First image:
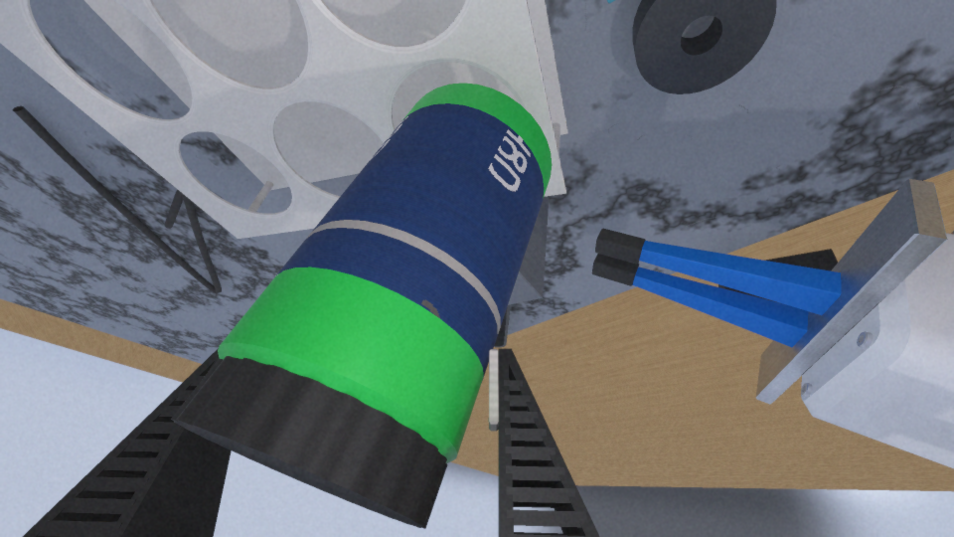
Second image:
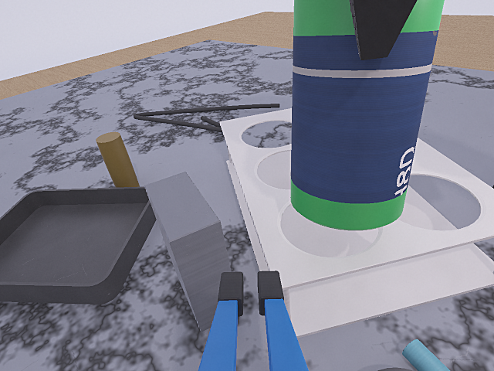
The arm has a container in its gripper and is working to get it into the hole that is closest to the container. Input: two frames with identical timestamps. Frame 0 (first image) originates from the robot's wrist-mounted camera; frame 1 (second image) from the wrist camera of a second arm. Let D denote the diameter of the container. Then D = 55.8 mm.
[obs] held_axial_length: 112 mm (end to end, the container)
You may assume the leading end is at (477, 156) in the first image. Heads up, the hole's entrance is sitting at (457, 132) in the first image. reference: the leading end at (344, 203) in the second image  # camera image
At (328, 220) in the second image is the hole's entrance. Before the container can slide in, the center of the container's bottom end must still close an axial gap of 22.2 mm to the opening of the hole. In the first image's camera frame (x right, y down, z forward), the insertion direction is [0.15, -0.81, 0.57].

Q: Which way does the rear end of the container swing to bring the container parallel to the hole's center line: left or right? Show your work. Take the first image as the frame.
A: Leading end at (477, 156)
50 mm back along its center line: (424, 254)
If it were straight, that would be at (452, 264)
The difference has a component of 29.8 px left
At about 3.4 px/mm, that's 29.8 / 3.4 = 8.8 mm
Its rear end leans asin(8.8 / 50) = 10° that way, so its leading end points right
Answer: right
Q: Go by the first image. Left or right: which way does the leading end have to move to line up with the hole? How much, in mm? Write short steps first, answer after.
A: Leading end at (477, 156), hole at (457, 132)
Gap along the axis ≈ 22.2 mm
Pushed straight in, it lands at (485, 120)
Its miss has a component of 24.5 px right
Scale that way ≈ 2.45 px/mm
Offset = 24.5 / 2.45 = 10.0 mm
Answer: left, 10.0 mm
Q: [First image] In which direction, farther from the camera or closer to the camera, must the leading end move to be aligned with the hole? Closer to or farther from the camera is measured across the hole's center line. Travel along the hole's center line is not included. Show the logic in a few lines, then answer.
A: The first image: leading end at (477, 156), hole at (457, 132)
The second image: leading end at (344, 203), hole at (328, 220)
Let g be the gap along the axis, d the offset away from the first image's camera, and s the offset to the right in the first image
s ≈ 10.0 mm
In the first image it looks 5.7 mm out along the axis: 0.6 g + 0.8 d - 0.04 s = 5.7
In the second image it looks 7.7 mm across the axis (right is positive): -0.99 d - 0.14 s = 7.7
Solving: g = 22.4 mm, d = -9.2 mm
Answer: farther
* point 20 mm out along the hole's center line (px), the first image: (448, 163)
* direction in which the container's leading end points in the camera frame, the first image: [0.31, -0.75, 0.59]
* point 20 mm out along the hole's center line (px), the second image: (329, 193)
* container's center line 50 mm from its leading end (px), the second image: (354, 106)
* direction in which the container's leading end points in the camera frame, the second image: [0.04, 0.90, 0.44]
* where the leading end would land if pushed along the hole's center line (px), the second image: (341, 234)
